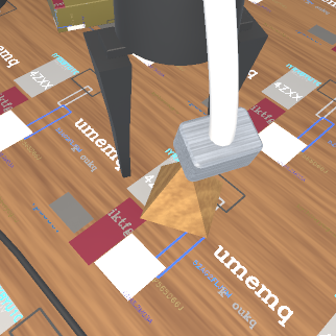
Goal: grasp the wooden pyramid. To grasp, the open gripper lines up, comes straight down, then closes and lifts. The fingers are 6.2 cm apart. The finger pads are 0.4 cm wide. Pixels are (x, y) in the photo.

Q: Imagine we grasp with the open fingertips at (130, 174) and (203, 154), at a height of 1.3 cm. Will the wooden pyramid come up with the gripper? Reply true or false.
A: false
